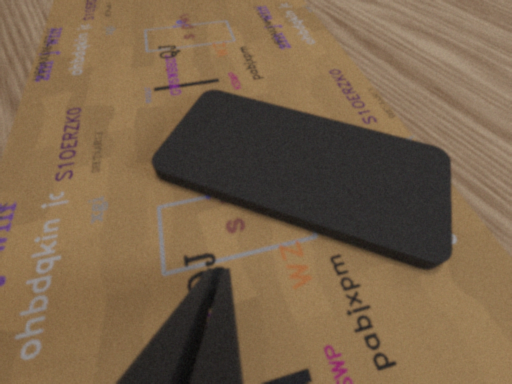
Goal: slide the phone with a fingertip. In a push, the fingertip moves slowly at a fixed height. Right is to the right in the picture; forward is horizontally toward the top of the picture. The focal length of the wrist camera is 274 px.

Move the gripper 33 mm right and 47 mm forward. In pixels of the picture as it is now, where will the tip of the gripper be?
(289, 183)

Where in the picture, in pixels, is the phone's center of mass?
(301, 163)

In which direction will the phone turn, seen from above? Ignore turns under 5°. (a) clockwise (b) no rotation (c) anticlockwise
b

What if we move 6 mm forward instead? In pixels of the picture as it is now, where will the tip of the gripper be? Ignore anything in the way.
(220, 261)

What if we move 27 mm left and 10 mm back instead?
(149, 299)

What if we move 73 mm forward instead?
(229, 146)
